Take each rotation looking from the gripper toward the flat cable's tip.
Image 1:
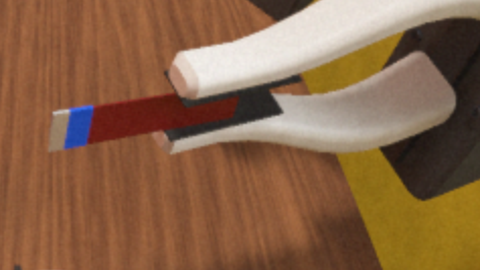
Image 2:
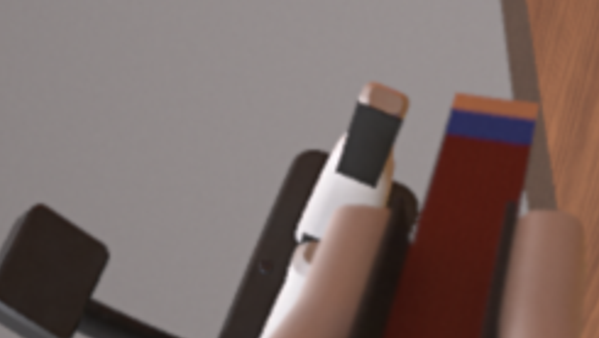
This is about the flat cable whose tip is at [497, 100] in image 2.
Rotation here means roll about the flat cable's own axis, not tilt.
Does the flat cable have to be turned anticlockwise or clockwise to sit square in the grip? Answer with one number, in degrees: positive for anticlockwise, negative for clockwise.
8

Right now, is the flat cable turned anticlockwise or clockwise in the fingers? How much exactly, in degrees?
8 deg clockwise
